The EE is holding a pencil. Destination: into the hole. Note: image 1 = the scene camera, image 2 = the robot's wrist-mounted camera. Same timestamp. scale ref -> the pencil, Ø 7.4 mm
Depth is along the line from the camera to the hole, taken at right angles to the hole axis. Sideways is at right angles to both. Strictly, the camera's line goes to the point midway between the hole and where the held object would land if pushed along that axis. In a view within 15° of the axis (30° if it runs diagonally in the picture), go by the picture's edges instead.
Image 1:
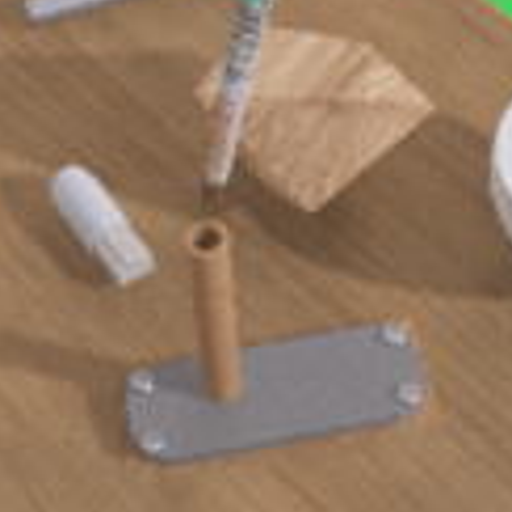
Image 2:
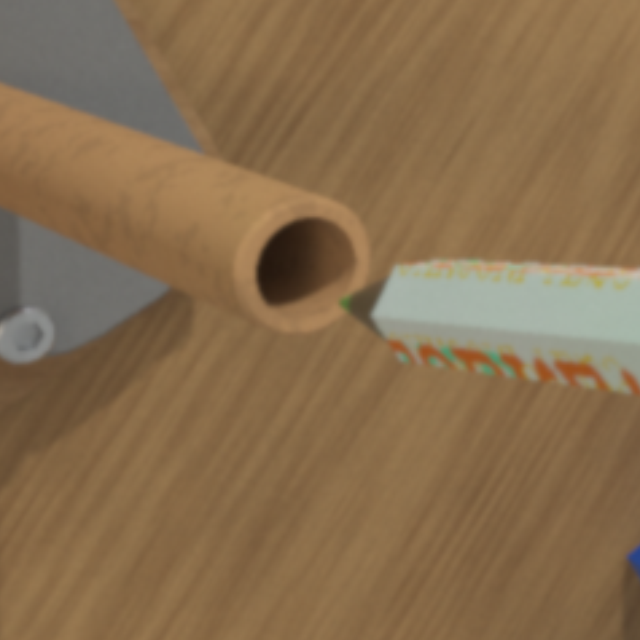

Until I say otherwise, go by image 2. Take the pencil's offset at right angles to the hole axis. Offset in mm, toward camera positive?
2 mm

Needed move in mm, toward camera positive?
-2 mm

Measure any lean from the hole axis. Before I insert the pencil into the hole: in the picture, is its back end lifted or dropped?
Lifted

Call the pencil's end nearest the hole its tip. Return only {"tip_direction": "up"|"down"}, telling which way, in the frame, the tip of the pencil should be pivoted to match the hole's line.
{"tip_direction": "up"}

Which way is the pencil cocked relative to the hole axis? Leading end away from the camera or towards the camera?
away

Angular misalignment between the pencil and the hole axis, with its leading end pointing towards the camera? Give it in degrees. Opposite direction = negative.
-9

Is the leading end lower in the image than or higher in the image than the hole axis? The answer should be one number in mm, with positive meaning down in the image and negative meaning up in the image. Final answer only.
1

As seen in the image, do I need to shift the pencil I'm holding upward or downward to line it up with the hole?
upward
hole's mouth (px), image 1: [206, 238]
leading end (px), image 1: [206, 207]
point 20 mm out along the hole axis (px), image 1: [201, 193]
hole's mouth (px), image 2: [306, 267]
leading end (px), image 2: [344, 302]
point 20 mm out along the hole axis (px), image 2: [439, 321]
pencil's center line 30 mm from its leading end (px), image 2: [535, 320]
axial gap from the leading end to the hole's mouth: 11 mm
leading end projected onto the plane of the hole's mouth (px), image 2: [277, 274]
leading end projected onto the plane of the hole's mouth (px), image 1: [208, 230]
